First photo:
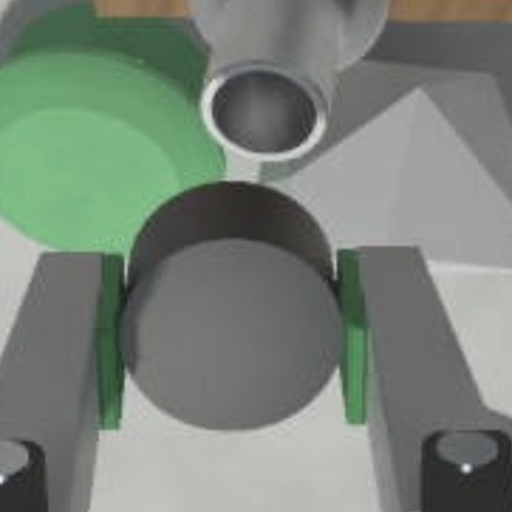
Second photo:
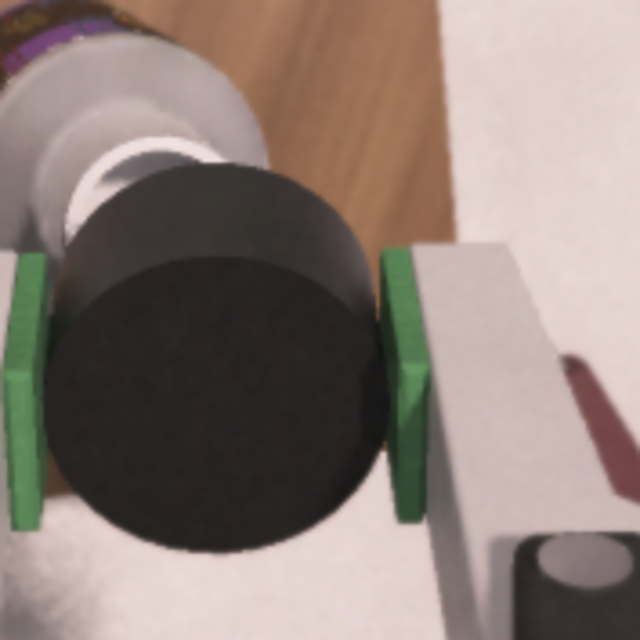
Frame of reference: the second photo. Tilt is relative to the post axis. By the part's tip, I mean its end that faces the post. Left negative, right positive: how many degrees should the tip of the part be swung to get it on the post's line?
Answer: -8°

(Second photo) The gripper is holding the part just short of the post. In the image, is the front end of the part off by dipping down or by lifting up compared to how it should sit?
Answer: up

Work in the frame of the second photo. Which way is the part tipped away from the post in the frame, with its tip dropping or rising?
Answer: rising

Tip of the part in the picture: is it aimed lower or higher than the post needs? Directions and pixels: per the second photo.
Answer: higher

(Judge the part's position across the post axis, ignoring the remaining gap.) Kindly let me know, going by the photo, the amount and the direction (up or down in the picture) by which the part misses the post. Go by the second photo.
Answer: Down, 1 mm

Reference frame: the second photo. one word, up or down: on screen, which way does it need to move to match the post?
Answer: up

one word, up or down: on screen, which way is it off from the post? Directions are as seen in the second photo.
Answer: down
